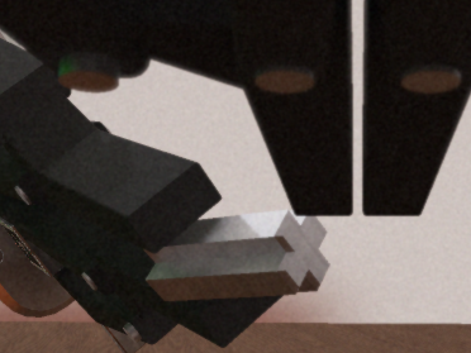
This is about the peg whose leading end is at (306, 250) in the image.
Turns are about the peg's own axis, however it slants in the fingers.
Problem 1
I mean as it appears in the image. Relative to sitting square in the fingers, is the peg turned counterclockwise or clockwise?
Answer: Counterclockwise
